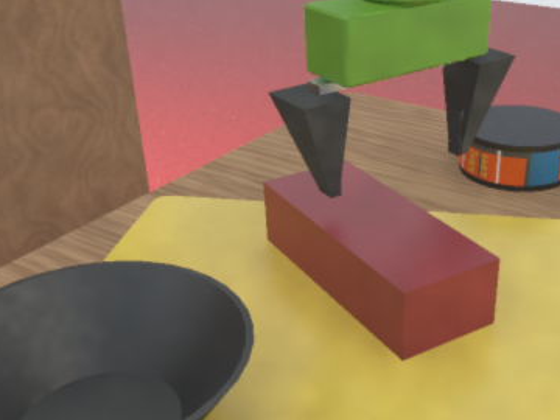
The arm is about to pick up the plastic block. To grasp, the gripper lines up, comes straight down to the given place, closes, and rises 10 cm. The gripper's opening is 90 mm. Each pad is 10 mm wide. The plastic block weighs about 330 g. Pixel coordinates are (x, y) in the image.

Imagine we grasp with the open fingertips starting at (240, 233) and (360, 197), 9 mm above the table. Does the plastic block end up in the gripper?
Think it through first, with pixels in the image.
Way in: clear.
The fingers overlap it by 31 mm from their tips.
Width at the pads: 59 mm
Once gripped, the pads press on it head-on.
Weight: about 330 g
Center of mass: (370, 247), 74 mm horizontally from the middle of where it's gripped
The pads can hold that.
Answer: Yes.
